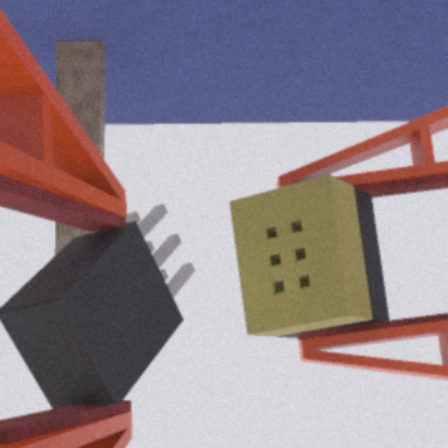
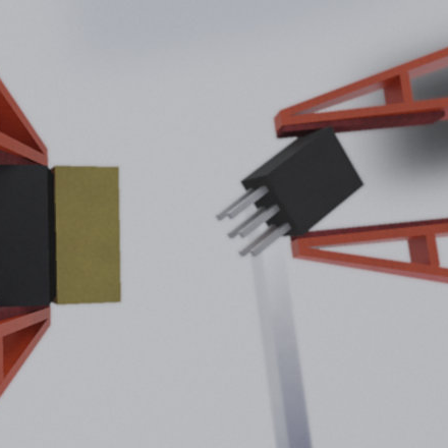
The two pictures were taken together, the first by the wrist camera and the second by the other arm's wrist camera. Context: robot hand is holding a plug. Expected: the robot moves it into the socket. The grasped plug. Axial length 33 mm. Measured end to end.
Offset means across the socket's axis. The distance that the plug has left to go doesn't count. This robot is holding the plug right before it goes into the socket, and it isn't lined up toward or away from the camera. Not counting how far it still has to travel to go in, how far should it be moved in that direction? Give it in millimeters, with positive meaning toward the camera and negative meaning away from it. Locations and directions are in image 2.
+6.4 mm

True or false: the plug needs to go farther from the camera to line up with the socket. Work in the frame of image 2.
False

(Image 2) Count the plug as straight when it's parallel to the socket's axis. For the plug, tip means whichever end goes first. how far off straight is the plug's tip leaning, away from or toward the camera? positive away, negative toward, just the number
-4°

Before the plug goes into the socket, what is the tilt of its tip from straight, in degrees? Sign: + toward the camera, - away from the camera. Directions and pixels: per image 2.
+4°

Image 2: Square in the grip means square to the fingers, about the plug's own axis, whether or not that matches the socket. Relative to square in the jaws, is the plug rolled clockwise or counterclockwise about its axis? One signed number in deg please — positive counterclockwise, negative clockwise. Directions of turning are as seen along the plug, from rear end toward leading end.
9

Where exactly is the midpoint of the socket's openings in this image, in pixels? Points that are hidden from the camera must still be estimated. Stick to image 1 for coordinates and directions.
[287, 256]

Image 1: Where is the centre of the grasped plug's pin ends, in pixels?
[162, 242]

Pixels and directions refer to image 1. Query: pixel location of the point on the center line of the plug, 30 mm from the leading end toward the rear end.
[66, 348]

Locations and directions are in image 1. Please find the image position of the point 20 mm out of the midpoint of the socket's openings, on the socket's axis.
[236, 243]

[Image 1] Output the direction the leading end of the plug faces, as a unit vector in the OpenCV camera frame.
[0.37, -0.57, 0.74]

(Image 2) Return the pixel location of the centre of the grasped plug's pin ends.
[235, 235]

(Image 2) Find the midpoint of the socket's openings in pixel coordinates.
[105, 236]

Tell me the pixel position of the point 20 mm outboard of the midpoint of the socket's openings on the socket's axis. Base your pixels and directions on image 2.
[196, 235]

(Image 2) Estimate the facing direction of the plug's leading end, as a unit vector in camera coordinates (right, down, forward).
[-0.77, 0.58, -0.26]

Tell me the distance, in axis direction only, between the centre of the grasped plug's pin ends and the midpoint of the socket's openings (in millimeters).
32.4 mm

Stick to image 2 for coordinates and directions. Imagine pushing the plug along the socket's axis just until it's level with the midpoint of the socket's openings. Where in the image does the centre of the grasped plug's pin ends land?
[97, 237]

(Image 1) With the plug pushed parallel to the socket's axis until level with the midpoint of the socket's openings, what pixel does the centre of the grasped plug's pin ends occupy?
[255, 263]

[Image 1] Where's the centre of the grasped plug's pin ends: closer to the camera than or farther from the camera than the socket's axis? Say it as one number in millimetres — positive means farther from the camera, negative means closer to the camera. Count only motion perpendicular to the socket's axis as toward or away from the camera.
5.9

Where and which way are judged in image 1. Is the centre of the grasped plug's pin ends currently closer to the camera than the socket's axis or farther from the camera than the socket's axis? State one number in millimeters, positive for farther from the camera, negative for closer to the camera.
5.9
